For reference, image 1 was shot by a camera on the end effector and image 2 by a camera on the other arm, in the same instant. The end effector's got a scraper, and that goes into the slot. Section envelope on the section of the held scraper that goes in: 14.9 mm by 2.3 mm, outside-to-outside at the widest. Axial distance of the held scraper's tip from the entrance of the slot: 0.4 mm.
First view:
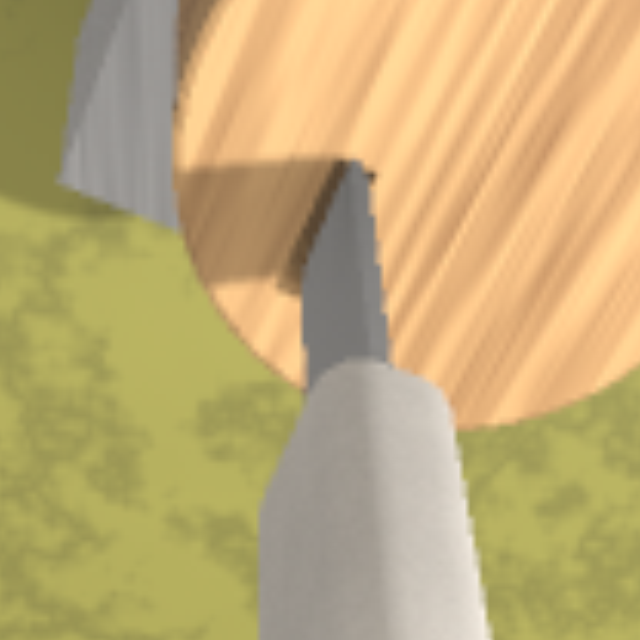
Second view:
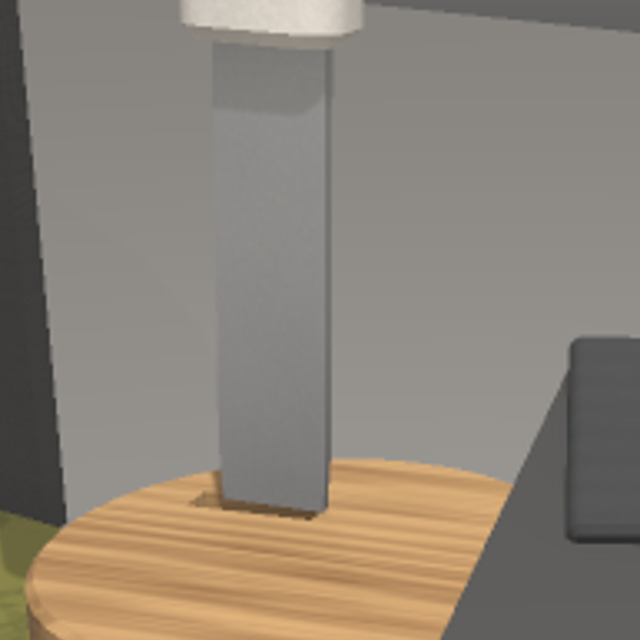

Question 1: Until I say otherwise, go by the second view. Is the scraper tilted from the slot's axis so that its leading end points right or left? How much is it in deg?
left, 3°
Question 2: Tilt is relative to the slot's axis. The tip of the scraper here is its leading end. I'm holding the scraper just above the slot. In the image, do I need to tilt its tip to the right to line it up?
Yes
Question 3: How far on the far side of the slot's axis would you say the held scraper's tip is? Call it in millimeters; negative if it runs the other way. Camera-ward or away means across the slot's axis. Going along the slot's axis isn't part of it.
-1
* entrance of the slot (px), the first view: x=324, y=232
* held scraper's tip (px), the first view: x=332, y=214
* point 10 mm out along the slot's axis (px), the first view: x=328, y=270
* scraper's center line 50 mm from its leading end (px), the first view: x=348, y=408
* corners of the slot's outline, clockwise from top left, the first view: x=336, y=156, x=377, y=173, x=313, y=305, x=274, y=289
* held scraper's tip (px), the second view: x=275, y=504
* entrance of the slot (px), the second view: x=257, y=505
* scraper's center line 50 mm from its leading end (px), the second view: x=272, y=124
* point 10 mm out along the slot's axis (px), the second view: x=252, y=434
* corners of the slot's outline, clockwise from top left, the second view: x=186, y=505, x=204, y=491, x=328, y=506, x=311, y=520
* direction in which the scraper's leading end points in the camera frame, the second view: [-0.04, 0.94, 0.34]
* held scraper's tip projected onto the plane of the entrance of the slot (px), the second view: x=275, y=507
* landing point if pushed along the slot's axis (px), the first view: x=332, y=213
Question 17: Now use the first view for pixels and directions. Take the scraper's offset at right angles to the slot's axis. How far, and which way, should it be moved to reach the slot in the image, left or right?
1 mm left
